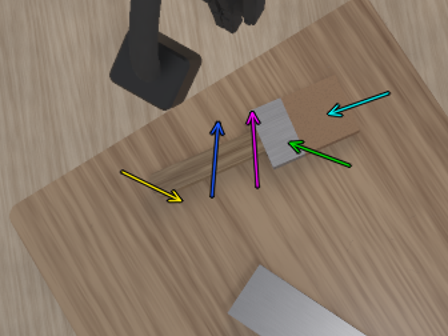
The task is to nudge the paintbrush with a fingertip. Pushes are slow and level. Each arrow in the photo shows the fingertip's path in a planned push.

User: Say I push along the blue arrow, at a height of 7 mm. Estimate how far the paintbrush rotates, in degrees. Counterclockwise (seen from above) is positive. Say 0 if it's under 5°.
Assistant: -30
